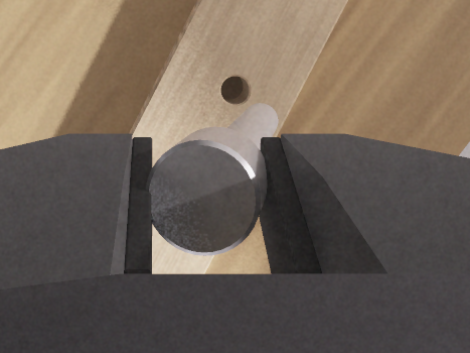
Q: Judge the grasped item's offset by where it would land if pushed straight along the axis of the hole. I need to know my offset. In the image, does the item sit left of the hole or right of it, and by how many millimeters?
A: Right of it, 1 mm
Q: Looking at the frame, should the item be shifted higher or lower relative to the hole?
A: Higher
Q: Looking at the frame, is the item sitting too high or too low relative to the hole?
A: Too low
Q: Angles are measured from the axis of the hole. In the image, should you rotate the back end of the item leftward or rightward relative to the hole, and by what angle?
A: Rightward, 12°
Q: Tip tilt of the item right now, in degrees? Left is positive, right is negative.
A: -12°
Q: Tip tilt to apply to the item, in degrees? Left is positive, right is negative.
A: +12°
